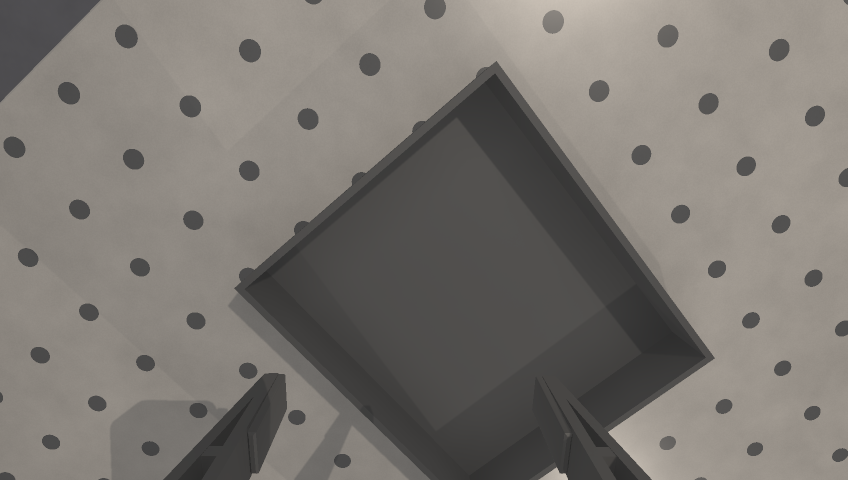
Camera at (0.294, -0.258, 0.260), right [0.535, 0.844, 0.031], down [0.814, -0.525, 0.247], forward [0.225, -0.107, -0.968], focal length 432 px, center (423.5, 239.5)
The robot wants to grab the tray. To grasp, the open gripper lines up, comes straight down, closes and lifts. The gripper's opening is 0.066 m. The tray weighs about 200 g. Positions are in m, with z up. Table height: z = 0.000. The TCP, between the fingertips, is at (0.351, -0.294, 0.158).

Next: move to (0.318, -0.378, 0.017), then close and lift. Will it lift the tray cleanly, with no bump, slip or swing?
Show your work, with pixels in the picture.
Open fingertips: (204, 277) and (317, 279)
Their height above the table: 0.017 m
Way in: clear.
The fingers overlap it by 0.020 m from their tips.
Width at the pads: 0.010 m
Once gripped, the pads press on it about 20° from head-on.
Weight: about 200 g
Center of mass: (477, 306), 0.134 m horizontally from the middle of where it's gripped
The pads can hold that.
Answer: Yes.

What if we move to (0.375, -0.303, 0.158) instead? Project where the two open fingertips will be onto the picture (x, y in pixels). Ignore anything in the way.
(314, 468) and (548, 469)
